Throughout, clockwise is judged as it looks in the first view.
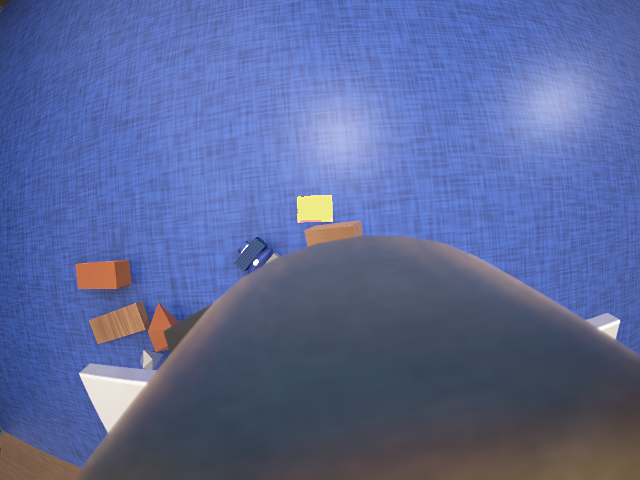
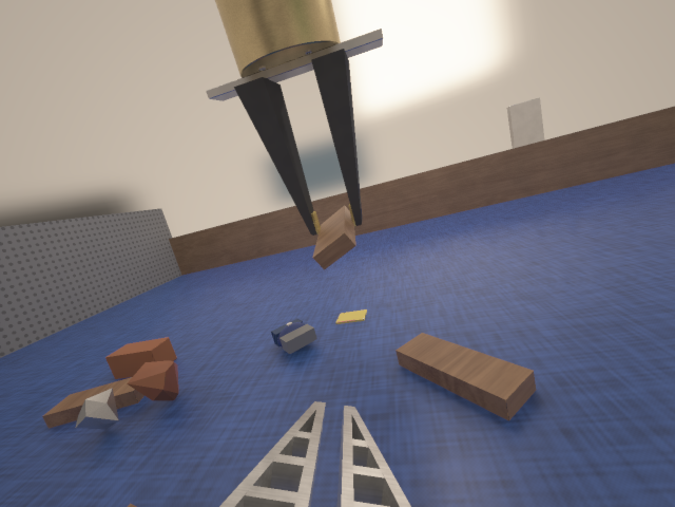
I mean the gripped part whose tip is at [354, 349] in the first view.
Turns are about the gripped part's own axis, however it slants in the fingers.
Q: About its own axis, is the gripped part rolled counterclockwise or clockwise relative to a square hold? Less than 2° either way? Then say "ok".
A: clockwise

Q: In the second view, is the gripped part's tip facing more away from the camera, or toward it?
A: toward
